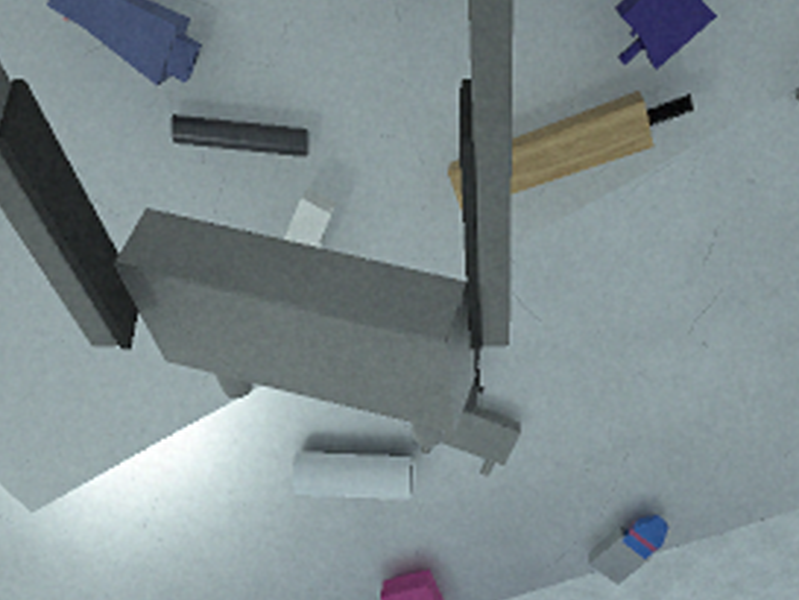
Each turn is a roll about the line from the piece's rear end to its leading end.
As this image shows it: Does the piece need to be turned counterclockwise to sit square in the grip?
yes

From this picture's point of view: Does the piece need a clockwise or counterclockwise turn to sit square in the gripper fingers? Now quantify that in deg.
counterclockwise, 16°
